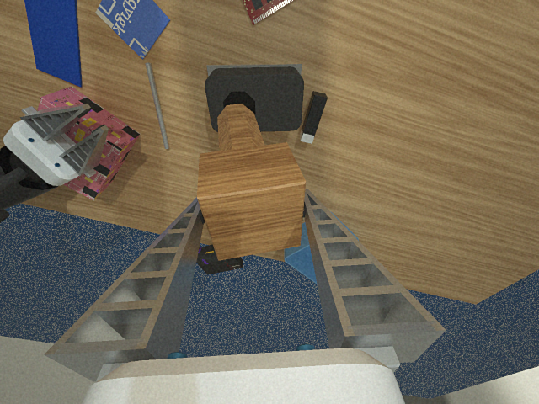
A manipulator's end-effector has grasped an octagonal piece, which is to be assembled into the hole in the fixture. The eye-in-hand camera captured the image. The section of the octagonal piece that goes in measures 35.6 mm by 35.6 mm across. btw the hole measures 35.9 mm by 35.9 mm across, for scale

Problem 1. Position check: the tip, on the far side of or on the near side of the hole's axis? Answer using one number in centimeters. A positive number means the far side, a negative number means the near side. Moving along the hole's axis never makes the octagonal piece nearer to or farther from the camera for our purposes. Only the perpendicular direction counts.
0.00
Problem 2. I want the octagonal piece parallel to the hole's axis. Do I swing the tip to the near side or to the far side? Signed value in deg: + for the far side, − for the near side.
1.4
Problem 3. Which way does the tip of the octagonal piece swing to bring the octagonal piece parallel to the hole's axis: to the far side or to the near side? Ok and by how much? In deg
far side, 1.4 degrees
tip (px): (236, 122)
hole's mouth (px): (239, 108)
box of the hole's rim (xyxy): [223, 91, 255, 123]
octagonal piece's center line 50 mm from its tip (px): (241, 147)
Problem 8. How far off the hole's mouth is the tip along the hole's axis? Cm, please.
Can't tell exactly at this size: probably 2.40 to 5.30 cm. A closer look would settle it.
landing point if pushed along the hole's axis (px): (239, 108)
